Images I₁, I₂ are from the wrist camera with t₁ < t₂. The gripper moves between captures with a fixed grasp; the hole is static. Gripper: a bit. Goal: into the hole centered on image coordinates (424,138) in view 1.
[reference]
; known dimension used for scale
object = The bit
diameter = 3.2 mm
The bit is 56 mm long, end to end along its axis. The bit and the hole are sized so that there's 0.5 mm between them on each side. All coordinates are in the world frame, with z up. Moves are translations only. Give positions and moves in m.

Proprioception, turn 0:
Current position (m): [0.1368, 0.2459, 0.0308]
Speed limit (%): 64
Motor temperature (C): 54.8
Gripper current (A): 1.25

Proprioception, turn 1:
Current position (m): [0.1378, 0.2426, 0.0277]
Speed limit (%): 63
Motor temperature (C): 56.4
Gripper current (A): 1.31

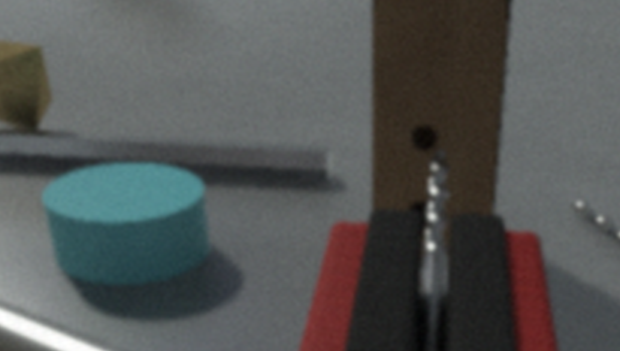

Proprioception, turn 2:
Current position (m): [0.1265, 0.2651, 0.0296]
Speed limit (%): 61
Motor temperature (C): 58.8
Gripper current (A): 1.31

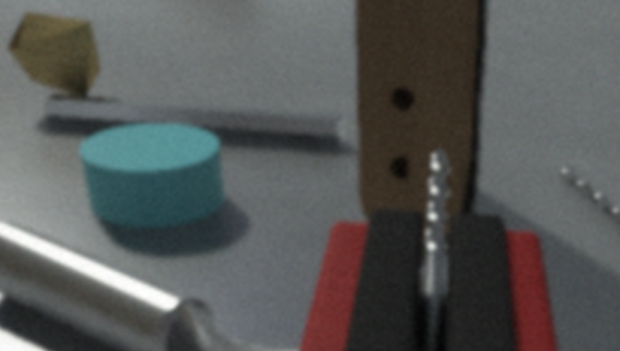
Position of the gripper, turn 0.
[0.1368, 0.2459, 0.0308]
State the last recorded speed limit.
61%
